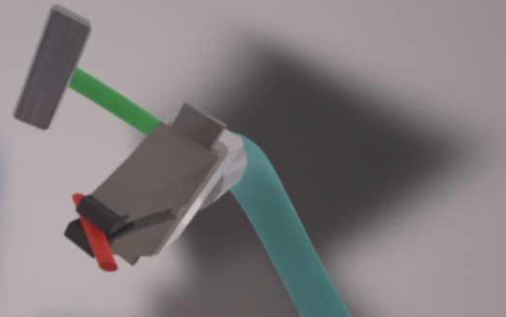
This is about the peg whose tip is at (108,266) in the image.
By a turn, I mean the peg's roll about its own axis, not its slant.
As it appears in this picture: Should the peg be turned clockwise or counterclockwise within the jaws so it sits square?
Counterclockwise
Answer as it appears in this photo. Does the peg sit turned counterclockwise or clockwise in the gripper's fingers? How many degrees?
Clockwise, 10.1 degrees
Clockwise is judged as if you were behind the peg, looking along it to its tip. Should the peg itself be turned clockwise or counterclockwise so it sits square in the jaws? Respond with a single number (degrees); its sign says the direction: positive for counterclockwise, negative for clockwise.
-10.1
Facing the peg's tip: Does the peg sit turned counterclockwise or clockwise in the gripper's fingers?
Clockwise
